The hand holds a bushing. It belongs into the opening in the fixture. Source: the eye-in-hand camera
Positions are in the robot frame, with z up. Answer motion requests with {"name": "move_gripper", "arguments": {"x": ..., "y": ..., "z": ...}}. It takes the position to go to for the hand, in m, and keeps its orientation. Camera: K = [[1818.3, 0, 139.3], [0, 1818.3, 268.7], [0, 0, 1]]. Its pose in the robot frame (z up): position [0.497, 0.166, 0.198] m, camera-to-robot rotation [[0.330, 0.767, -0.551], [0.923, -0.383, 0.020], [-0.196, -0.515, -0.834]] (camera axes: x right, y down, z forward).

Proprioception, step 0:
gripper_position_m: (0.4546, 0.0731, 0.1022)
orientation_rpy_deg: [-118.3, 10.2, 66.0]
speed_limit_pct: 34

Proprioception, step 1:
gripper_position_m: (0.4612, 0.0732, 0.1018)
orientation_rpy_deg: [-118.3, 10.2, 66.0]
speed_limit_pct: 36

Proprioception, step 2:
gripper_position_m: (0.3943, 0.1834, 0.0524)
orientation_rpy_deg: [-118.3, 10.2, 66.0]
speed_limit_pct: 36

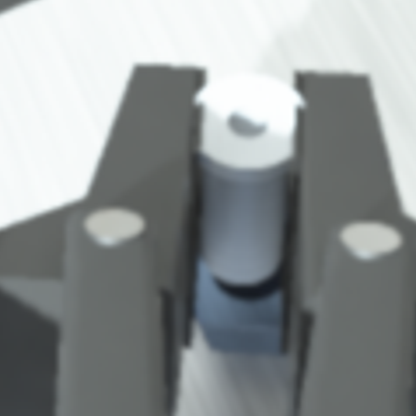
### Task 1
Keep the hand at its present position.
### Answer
{"name": "move_gripper", "arguments": {"x": 0.3943, "y": 0.1834, "z": 0.0524}}
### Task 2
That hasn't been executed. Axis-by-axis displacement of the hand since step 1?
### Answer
(-0.0669, 0.1102, -0.0494)
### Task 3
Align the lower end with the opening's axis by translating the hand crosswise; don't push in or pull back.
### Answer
{"name": "move_gripper", "arguments": {"x": 0.3916, "y": 0.1845, "z": 0.0524}}
